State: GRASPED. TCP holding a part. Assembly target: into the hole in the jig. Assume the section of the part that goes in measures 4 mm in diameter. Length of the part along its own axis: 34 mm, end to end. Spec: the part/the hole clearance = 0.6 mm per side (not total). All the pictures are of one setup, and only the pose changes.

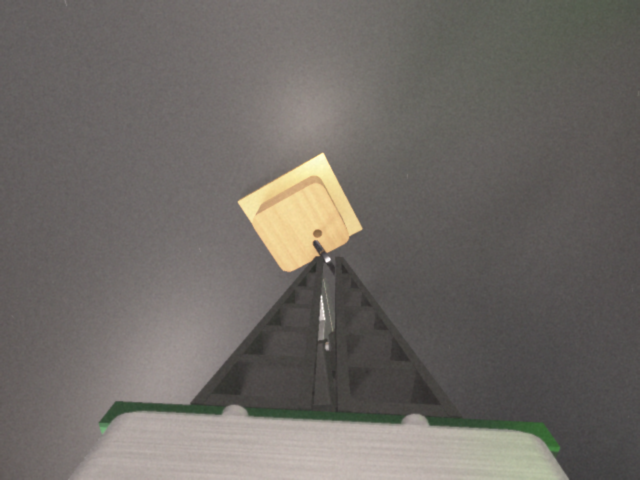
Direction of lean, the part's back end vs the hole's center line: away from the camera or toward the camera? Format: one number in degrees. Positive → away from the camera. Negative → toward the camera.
1.6
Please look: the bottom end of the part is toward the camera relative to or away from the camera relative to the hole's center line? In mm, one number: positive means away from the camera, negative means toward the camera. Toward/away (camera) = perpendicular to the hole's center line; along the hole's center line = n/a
3.9
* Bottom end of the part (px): (315, 242)
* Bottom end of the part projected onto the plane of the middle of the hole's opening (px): (315, 240)

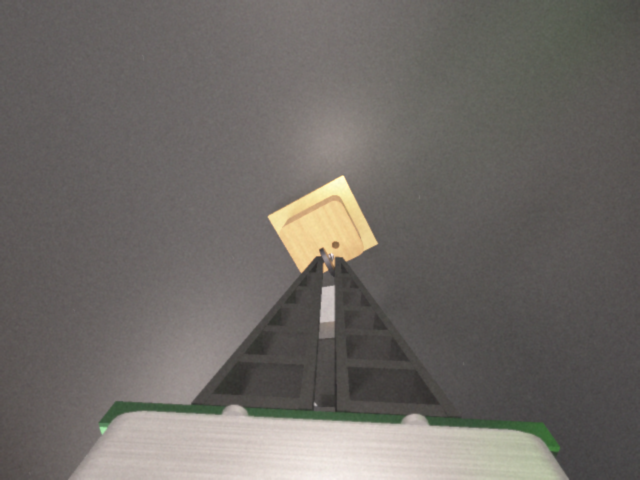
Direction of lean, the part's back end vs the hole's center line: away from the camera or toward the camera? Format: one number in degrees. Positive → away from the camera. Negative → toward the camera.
-13.9
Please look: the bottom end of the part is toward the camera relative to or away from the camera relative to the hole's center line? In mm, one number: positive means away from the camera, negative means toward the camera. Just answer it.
-0.7
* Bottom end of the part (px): (330, 256)
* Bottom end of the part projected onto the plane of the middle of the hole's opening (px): (330, 244)

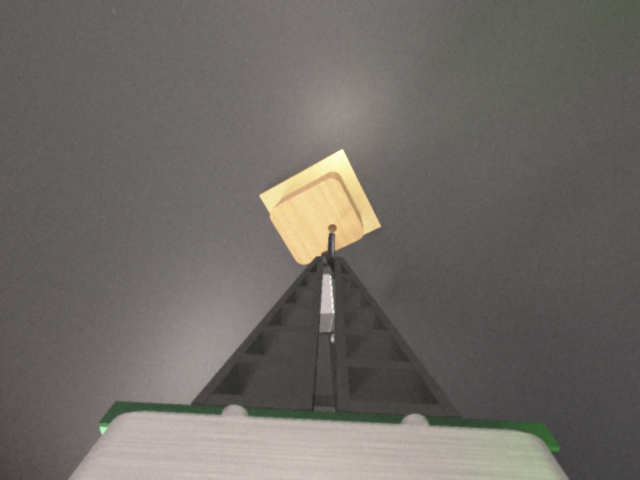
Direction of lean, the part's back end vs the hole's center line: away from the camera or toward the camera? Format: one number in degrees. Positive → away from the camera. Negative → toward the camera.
11.3
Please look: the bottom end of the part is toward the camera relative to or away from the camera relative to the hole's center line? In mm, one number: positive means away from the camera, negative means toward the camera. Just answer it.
1.3
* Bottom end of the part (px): (331, 234)
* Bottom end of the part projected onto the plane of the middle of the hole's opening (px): (332, 230)

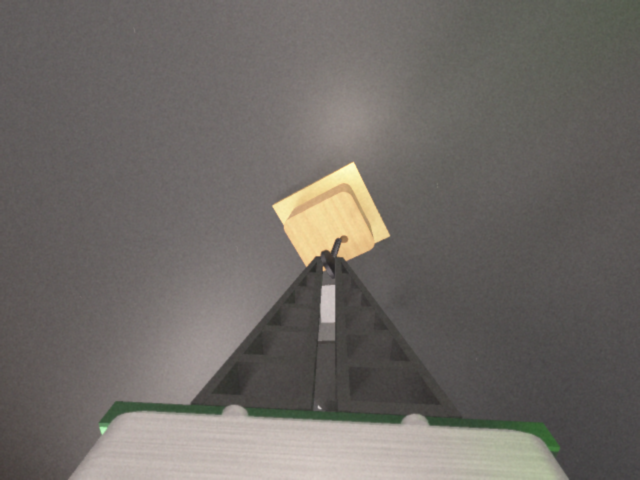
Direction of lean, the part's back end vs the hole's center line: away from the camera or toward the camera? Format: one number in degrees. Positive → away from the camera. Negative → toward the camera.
3.3
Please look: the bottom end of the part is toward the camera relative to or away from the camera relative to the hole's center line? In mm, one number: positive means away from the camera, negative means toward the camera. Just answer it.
-3.5
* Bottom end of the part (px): (338, 240)
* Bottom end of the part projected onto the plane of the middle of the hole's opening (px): (338, 233)

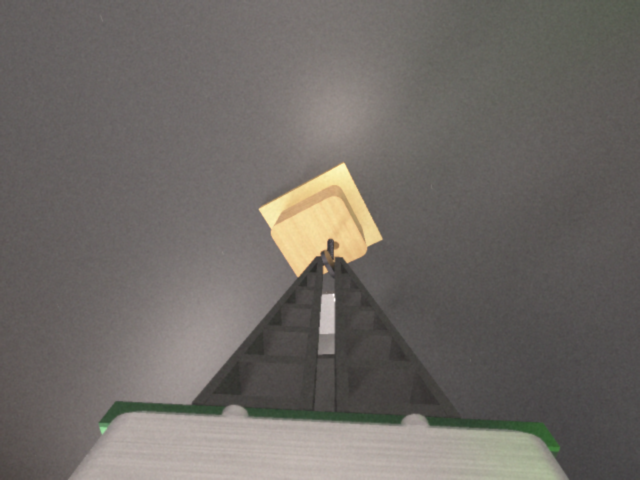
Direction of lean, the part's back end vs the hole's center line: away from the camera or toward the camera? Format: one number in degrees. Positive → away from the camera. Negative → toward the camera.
0.0
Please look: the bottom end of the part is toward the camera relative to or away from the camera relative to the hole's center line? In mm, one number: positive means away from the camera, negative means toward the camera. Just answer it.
-3.0
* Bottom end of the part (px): (330, 241)
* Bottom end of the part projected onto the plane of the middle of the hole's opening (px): (330, 240)

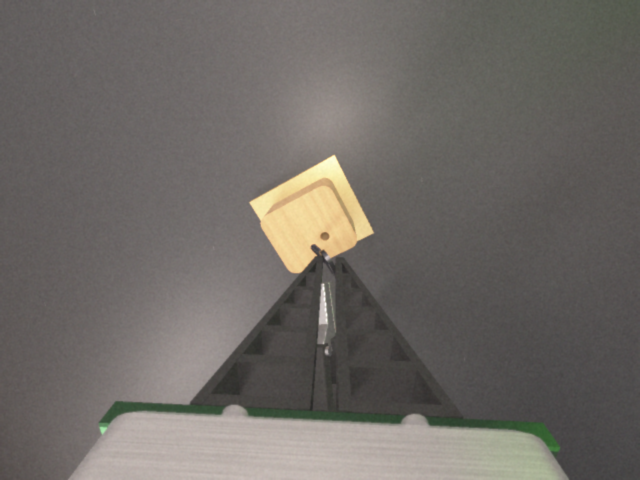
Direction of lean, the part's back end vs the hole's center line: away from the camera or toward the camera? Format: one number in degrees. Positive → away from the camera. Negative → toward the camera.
-7.4
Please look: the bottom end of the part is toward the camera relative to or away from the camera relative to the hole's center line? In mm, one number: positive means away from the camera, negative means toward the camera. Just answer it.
6.0
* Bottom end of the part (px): (313, 247)
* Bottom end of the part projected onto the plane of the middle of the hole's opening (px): (313, 245)

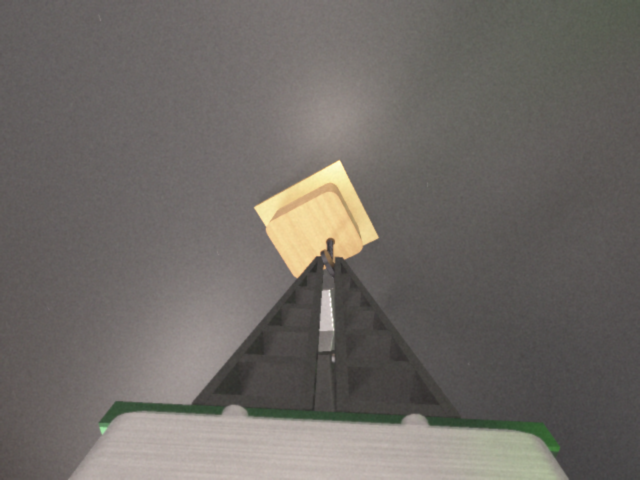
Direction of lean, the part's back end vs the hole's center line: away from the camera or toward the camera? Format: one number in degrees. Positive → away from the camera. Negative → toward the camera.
-0.1
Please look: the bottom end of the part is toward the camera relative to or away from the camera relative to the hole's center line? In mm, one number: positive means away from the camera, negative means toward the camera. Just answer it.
0.4
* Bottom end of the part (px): (330, 242)
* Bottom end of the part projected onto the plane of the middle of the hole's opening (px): (330, 242)

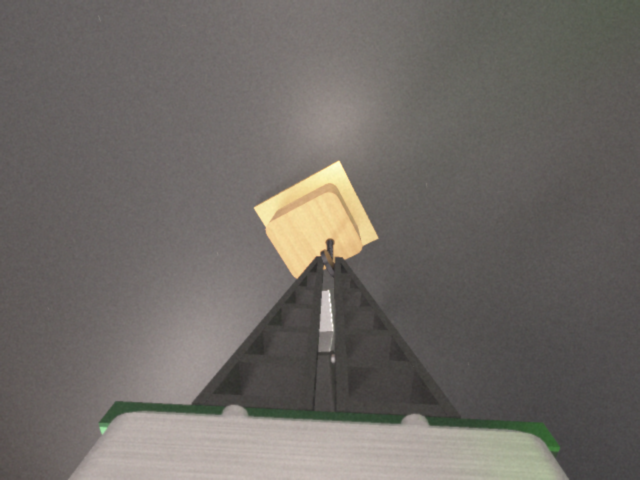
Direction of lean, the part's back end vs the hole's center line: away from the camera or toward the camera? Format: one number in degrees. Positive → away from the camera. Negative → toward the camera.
0.0
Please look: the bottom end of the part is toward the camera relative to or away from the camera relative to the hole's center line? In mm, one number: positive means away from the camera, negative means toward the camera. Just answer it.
0.0
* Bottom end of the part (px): (330, 242)
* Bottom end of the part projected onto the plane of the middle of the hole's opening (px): (330, 242)
